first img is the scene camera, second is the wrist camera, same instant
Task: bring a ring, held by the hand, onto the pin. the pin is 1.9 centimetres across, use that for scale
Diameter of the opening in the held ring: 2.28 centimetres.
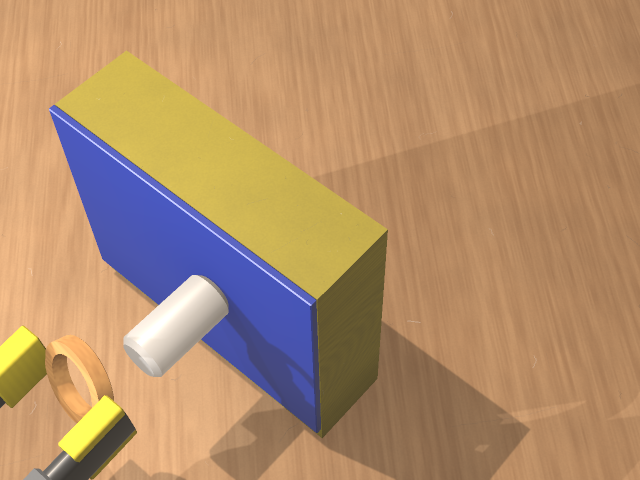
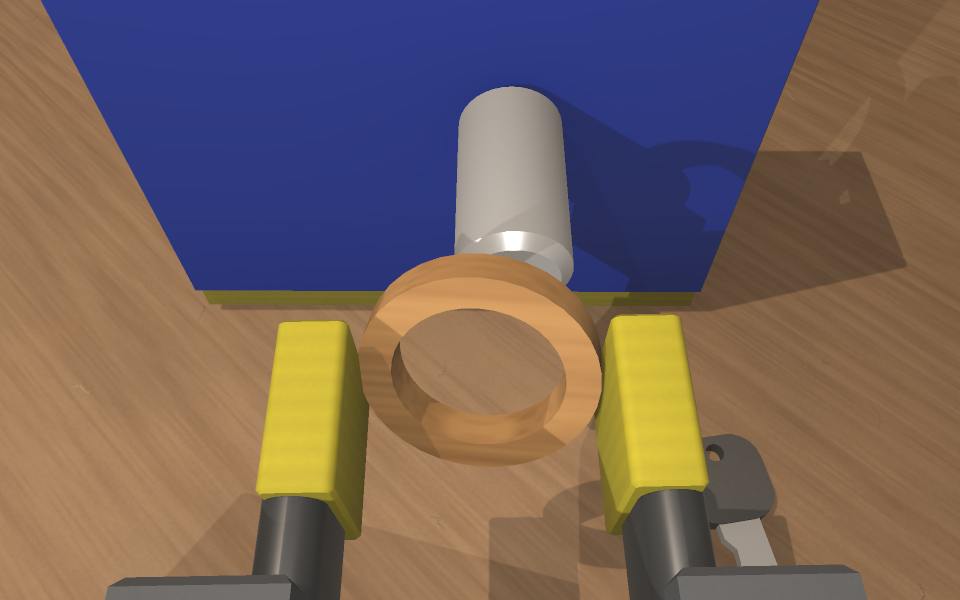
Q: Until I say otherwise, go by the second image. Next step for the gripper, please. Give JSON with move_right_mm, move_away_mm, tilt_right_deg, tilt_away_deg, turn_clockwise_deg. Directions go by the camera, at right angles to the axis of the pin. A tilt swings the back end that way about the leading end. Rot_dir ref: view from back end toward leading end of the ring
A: {"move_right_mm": 4.7, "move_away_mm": 7.2, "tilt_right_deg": 6, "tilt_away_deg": 21, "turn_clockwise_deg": 0}

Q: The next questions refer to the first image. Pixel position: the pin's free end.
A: (138, 360)

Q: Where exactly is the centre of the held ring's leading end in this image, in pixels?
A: (86, 378)

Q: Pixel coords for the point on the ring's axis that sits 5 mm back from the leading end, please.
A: (73, 384)

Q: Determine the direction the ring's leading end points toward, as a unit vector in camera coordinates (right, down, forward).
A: [0.70, -0.34, 0.63]

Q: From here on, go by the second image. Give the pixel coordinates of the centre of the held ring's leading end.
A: (482, 352)

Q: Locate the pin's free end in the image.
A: (513, 280)

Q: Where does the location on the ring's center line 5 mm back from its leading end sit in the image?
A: (478, 376)

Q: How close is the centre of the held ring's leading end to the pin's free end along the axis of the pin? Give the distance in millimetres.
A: 18 mm

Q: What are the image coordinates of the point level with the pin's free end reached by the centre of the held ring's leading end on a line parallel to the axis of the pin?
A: (483, 251)

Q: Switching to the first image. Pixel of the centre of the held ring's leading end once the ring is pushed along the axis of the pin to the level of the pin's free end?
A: (125, 342)
